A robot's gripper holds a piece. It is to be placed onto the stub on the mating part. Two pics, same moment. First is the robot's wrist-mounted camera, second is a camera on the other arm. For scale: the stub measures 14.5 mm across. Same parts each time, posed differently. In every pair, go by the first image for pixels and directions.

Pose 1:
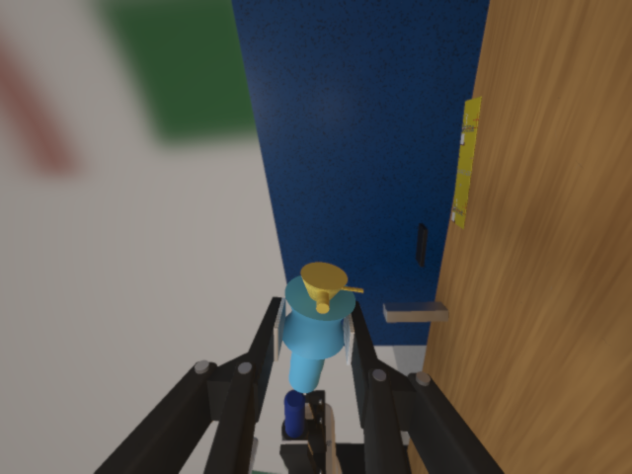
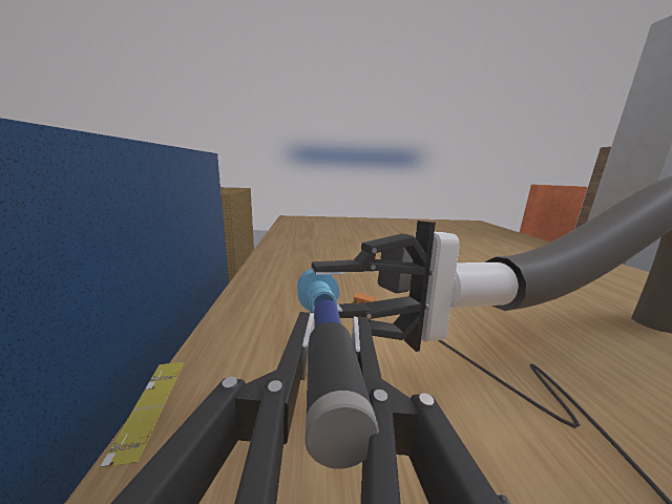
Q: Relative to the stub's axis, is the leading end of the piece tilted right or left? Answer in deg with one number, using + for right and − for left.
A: -6.6

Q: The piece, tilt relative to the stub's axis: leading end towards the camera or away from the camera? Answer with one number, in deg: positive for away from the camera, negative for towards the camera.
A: -3.3
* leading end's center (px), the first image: [303, 378]
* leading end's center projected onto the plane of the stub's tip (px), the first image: [303, 399]
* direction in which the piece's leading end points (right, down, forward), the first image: [-0.15, 0.89, 0.43]

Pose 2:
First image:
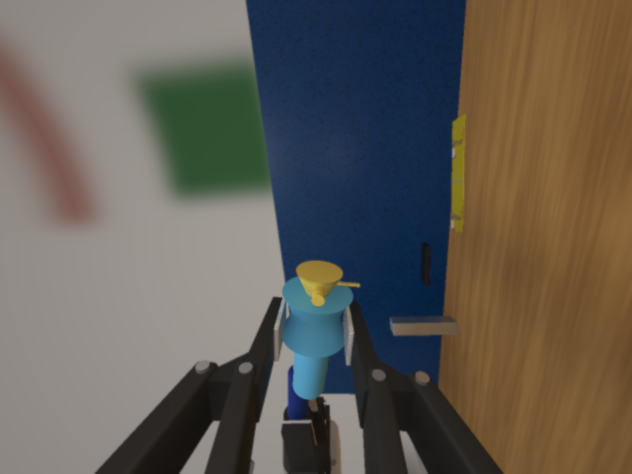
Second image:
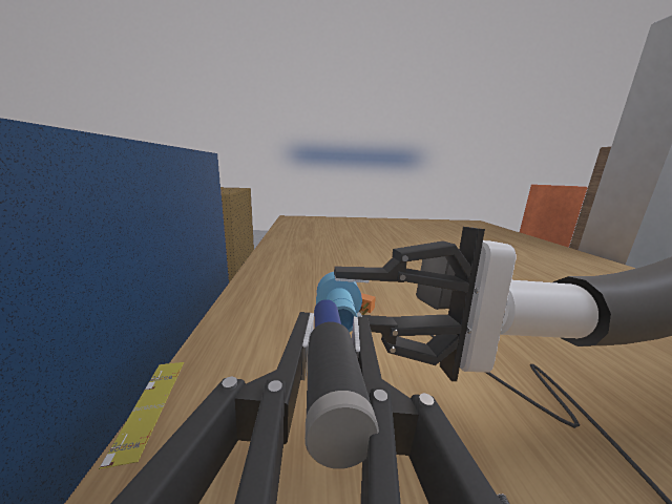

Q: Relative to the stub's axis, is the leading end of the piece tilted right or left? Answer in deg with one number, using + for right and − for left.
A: -2.2

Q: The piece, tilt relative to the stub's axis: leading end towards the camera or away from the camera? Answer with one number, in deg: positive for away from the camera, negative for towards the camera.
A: 2.7
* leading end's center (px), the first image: [308, 384]
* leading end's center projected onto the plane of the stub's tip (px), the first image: [308, 385]
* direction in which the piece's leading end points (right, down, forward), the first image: [-0.08, 0.93, 0.35]

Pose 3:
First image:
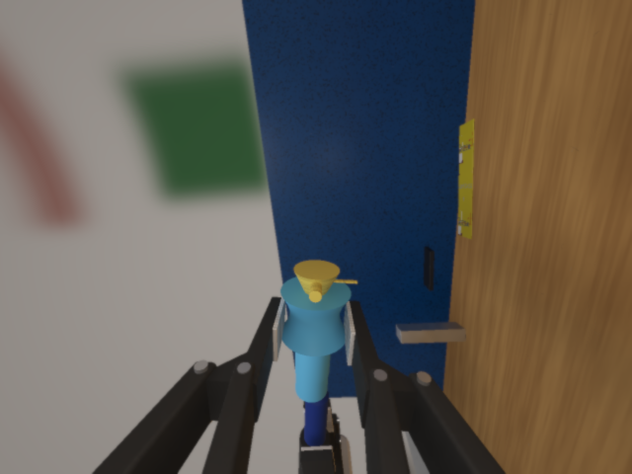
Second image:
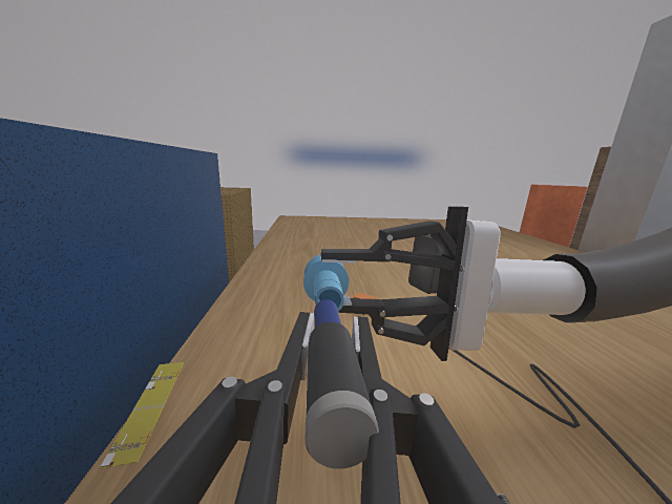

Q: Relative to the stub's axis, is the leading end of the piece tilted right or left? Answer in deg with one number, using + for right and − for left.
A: 0.1

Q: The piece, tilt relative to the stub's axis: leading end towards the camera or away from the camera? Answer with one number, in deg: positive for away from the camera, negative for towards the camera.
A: 0.0
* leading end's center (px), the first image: [311, 388]
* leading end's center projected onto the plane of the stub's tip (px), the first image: [310, 395]
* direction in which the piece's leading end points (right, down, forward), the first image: [-0.04, 0.95, 0.30]

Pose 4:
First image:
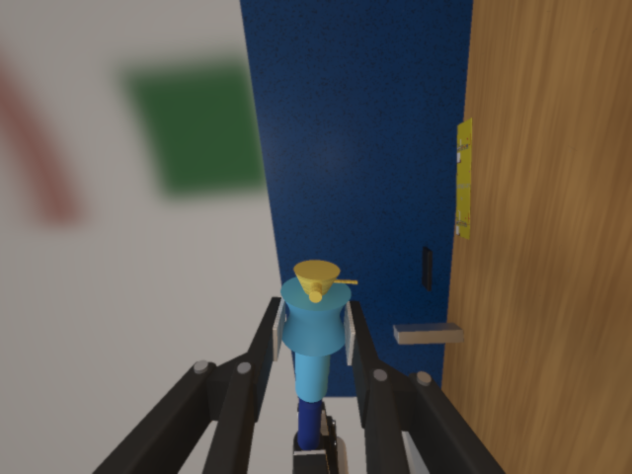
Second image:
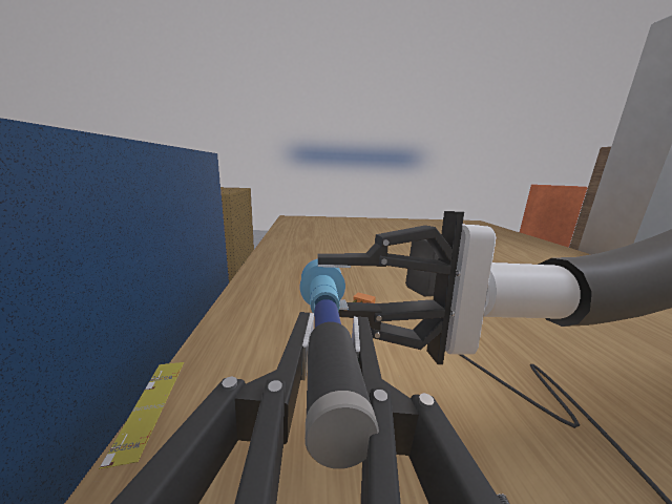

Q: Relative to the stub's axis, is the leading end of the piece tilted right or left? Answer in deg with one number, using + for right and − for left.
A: 0.0

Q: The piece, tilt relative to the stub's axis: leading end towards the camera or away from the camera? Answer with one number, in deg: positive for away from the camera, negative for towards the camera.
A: 0.0
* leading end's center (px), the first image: [311, 387]
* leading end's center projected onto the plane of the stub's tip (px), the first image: [310, 395]
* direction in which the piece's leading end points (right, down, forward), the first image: [-0.04, 0.95, 0.30]
